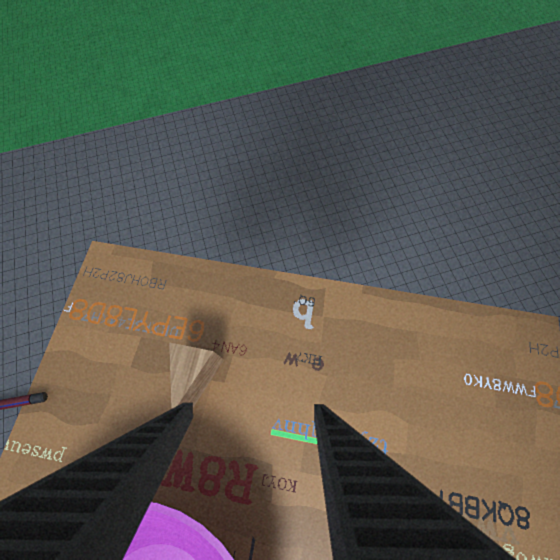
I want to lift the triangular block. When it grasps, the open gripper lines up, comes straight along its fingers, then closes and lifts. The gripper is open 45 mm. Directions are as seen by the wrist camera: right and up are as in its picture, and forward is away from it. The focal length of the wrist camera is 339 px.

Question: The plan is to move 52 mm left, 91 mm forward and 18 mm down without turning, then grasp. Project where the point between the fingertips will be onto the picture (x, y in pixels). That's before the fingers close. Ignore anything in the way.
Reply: [182, 383]

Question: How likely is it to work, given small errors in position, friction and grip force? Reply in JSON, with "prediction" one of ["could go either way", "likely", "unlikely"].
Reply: {"prediction": "unlikely"}

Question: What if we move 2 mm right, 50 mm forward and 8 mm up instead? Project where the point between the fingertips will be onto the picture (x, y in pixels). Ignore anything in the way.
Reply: [264, 358]

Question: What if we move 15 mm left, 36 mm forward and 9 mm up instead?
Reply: [227, 362]

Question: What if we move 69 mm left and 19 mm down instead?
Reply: [67, 460]

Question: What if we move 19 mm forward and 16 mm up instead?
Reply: [256, 356]
